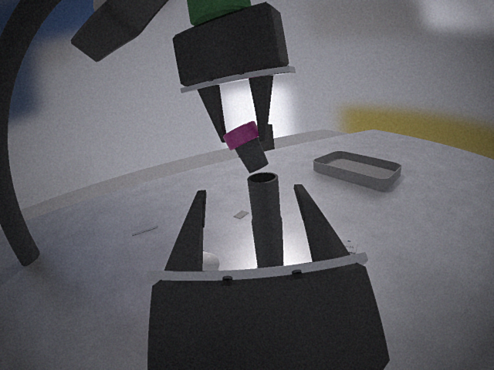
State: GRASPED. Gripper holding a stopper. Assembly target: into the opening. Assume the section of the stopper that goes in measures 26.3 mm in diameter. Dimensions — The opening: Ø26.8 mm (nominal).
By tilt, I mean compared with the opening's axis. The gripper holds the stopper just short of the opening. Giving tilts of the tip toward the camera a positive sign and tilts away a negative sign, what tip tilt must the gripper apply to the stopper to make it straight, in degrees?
-11°
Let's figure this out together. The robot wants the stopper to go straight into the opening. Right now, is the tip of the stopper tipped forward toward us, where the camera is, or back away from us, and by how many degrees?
Forward toward us, 11 degrees.
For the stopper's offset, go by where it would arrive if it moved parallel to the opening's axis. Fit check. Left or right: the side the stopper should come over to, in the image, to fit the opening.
Right
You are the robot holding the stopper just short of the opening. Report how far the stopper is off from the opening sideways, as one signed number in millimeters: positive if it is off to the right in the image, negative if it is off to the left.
-3 mm
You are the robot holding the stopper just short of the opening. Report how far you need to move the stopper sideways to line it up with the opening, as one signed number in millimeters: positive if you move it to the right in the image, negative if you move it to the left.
+3 mm
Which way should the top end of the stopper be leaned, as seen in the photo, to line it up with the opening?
Right
